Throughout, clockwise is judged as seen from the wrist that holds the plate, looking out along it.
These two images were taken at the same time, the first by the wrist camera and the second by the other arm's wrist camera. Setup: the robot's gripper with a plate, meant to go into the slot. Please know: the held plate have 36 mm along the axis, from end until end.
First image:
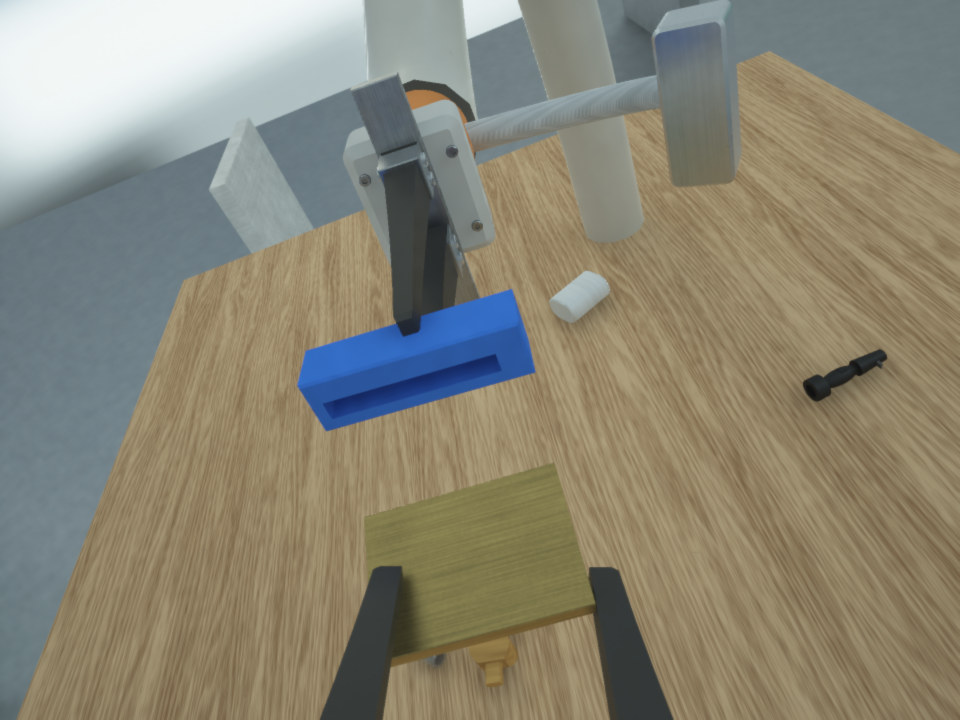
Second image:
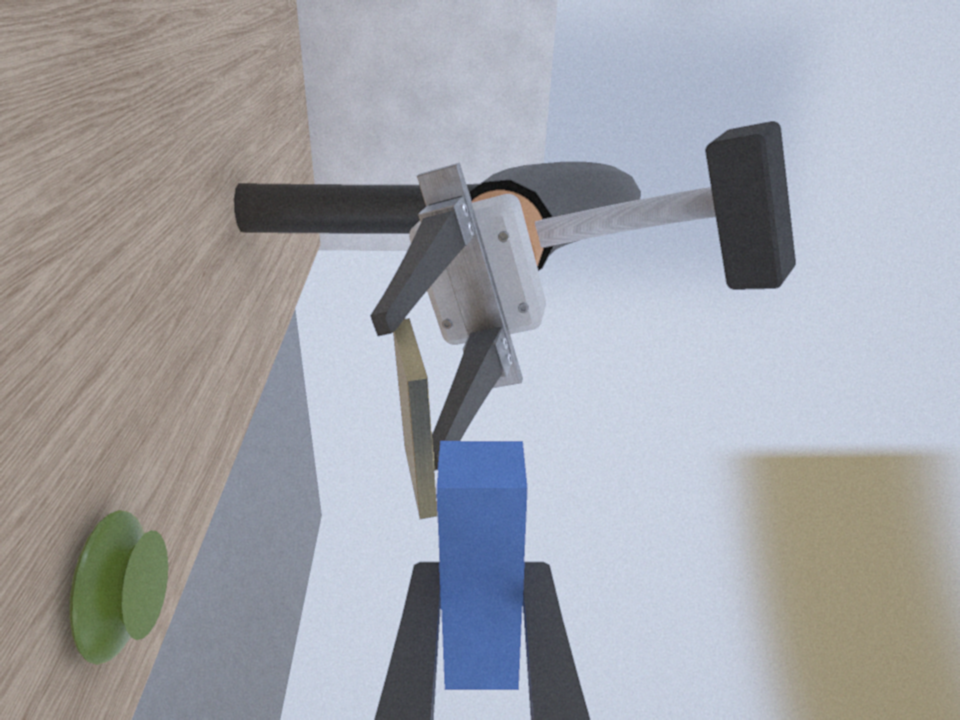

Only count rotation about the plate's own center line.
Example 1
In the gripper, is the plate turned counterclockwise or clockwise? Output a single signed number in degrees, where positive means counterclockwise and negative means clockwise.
+13
